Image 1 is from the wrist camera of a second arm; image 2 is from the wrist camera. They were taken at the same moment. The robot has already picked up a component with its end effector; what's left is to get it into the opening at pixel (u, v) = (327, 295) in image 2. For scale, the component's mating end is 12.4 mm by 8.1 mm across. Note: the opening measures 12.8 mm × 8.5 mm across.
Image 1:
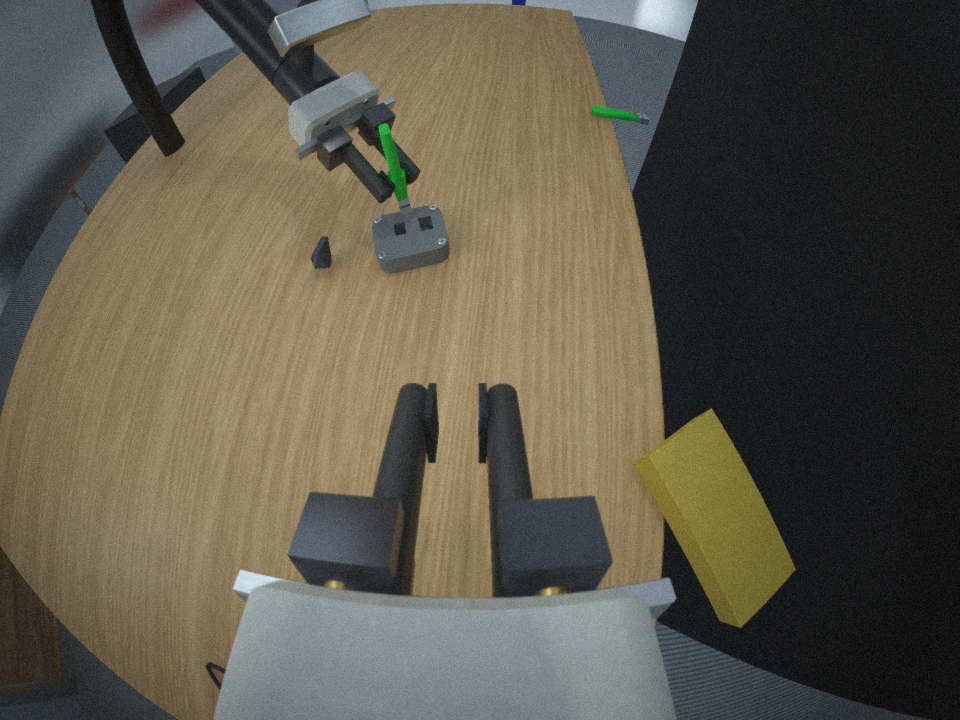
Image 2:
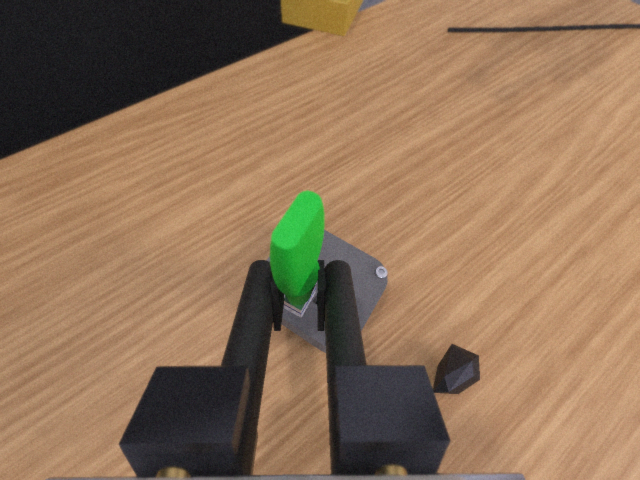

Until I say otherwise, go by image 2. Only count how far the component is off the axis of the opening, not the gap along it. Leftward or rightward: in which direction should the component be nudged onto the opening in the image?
Rightward
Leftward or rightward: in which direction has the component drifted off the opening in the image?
Leftward
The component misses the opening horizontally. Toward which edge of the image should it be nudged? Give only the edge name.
right
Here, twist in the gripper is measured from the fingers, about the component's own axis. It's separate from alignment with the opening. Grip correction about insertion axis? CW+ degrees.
-29°
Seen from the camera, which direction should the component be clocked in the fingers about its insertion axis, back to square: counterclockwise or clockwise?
counterclockwise
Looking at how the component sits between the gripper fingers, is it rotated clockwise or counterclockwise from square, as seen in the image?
Clockwise
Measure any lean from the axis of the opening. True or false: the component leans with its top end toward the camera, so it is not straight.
True
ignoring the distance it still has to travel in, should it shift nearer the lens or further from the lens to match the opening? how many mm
further from the lens, 5.9 mm
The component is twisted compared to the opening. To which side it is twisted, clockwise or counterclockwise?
Counterclockwise
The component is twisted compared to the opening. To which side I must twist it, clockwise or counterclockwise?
Clockwise
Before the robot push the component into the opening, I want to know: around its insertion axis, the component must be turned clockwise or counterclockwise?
Clockwise
